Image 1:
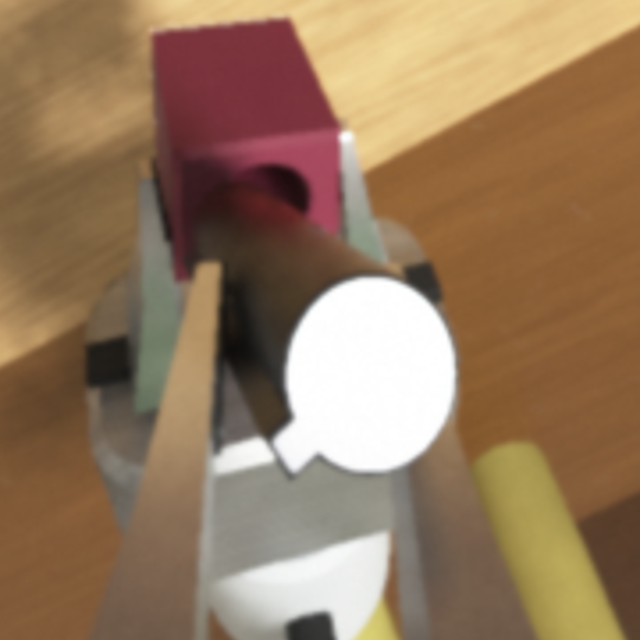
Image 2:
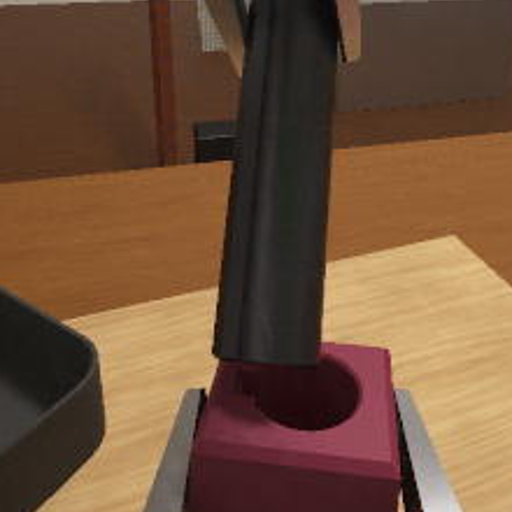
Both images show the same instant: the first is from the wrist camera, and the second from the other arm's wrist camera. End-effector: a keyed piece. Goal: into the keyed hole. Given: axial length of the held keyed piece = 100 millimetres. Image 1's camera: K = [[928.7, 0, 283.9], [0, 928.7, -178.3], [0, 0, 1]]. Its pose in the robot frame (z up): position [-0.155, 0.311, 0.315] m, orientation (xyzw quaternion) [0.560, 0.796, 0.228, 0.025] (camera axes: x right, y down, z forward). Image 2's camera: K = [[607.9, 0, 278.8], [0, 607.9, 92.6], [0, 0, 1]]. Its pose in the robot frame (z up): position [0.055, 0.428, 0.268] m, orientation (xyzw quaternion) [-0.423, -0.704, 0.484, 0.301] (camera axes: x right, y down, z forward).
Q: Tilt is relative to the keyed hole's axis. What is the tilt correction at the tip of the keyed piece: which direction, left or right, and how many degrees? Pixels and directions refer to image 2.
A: Right, 2°
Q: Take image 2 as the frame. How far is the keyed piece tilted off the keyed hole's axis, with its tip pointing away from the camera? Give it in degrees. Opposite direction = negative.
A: -33
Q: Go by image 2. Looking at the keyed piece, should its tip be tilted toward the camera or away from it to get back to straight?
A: away
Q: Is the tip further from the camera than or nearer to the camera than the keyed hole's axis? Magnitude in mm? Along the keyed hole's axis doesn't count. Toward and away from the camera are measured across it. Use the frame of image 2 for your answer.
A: further, 0.6 mm
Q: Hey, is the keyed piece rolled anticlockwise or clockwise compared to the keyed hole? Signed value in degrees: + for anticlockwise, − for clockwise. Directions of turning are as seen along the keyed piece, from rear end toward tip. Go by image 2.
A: 31
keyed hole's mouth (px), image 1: (263, 207)
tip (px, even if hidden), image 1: (235, 227)
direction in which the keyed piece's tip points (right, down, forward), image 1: [-0.18, 0.27, 0.95]
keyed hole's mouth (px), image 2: (306, 386)
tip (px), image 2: (273, 362)
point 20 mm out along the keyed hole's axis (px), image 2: (310, 294)
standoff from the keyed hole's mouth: 4.6 mm
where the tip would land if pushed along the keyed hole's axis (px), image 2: (272, 382)
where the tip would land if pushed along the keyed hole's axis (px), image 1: (231, 212)
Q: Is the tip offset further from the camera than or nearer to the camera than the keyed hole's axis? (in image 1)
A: nearer
